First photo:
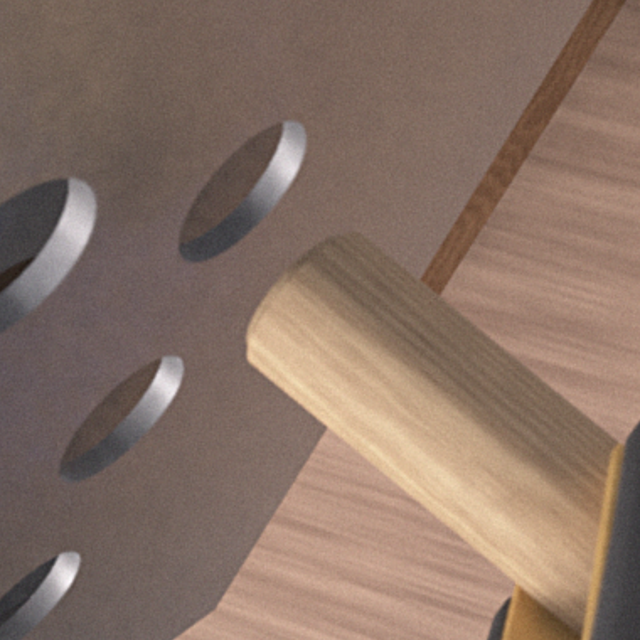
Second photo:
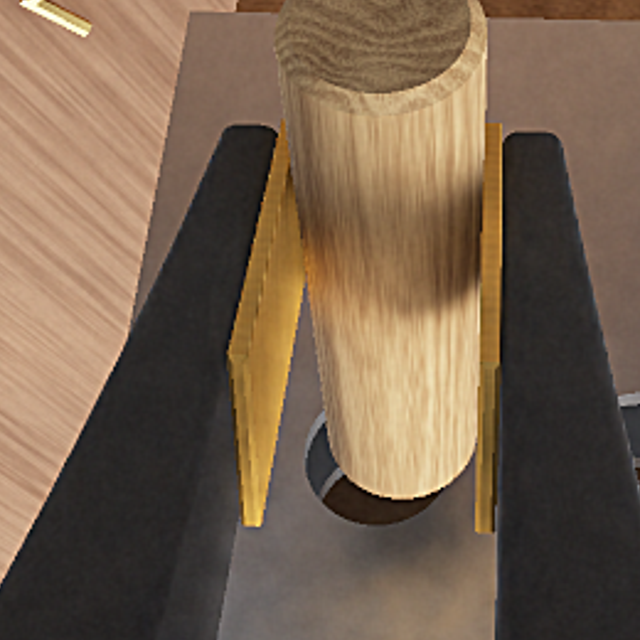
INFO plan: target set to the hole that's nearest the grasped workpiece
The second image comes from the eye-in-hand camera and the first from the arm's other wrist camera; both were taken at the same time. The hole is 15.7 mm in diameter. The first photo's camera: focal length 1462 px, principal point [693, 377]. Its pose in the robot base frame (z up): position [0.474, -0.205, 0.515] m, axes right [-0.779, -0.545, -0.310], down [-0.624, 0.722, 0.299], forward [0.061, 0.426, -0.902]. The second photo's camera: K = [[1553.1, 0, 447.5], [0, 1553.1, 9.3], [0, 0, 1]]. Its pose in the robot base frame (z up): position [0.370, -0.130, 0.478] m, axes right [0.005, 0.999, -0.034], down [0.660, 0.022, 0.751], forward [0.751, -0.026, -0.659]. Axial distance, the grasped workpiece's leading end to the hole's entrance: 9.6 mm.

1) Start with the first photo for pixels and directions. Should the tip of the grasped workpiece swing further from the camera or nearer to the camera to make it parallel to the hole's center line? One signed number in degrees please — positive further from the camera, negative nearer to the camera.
0
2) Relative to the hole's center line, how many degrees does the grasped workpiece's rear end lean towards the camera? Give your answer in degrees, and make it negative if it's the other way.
0
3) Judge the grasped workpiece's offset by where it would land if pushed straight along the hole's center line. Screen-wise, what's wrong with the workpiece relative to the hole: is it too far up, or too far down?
It's too far down on the screen.
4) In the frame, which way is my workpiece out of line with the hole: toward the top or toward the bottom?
bottom
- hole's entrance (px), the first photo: [244, 192]
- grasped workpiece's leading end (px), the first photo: [299, 291]
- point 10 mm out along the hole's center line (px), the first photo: [330, 263]
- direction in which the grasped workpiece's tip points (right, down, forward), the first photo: [-0.78, -0.63, 0.06]
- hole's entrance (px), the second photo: [378, 453]
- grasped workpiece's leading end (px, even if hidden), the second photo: [403, 431]
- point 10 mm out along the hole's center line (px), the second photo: [374, 408]
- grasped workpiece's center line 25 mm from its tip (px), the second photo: [395, 302]
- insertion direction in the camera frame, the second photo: [0.01, 0.66, 0.75]
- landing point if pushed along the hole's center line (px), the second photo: [405, 473]
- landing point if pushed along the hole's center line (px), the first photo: [215, 223]
